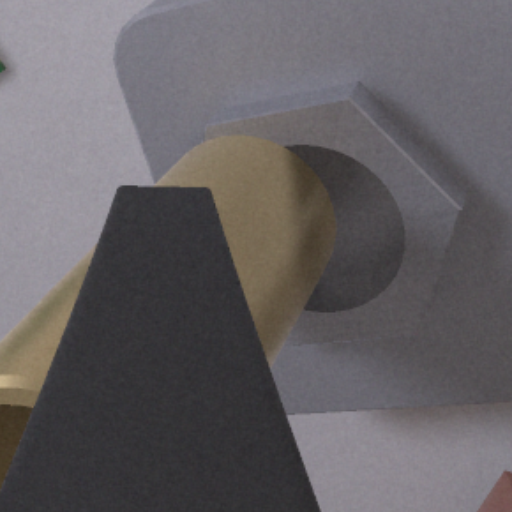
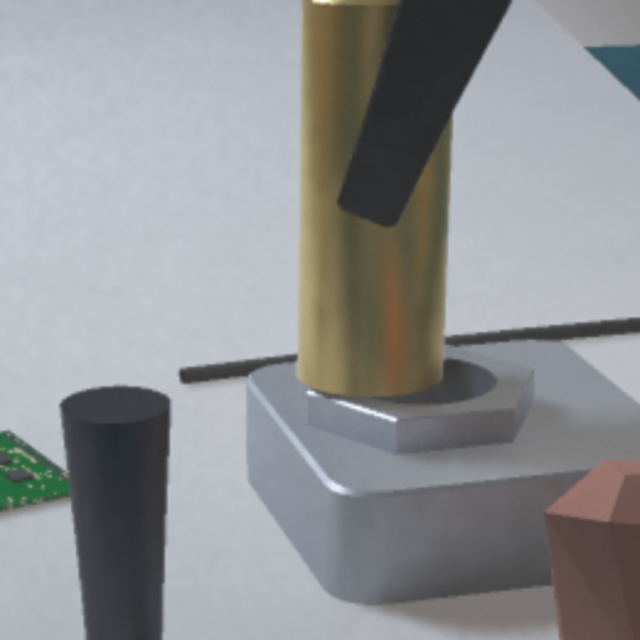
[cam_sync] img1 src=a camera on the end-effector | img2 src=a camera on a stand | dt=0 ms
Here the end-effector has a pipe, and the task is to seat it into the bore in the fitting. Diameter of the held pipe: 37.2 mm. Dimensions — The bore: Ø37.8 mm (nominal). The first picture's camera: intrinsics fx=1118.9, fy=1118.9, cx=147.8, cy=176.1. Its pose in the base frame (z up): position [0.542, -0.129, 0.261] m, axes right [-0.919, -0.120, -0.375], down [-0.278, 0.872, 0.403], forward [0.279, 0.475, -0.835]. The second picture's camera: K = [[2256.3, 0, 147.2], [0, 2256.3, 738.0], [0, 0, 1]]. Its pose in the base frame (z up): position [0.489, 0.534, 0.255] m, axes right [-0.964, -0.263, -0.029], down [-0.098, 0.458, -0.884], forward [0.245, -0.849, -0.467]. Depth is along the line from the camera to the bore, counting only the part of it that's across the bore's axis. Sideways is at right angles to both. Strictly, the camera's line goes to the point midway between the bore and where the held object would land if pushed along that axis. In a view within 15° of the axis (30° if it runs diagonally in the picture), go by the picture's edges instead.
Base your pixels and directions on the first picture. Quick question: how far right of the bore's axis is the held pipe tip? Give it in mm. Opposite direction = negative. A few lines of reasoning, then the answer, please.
Tip at (246, 220), bore at (311, 231)
Gap along the axis ≈ 1.0 mm
Pushed straight in, it lands at (248, 218)
Its miss has a component of 60.2 px left
Scale that way ≈ 4.92 px/mm
Offset = 60.2 / 4.92 = 12.2 mm
Answer: -12.2
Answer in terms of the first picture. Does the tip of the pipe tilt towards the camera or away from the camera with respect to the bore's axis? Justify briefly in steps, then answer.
Tip at (246, 220)
10 mm back along its center line: (231, 240)
If it were straight, that would be at (231, 242)
The difference has a component of 1.7 px towards the camera
At about 4.22 px/mm, that's 1.7 / 4.22 = 0.4 mm
Its tail end leans asin(0.4 / 10) = 2° that way, so its tip points away from the camera
Answer: Away
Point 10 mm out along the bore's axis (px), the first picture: (298, 253)
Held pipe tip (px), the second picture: (369, 375)
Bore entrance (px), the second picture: (422, 380)
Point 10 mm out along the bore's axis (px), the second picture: (423, 342)
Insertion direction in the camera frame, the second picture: [0.03, 0.88, 0.47]
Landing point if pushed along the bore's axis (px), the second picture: (369, 378)
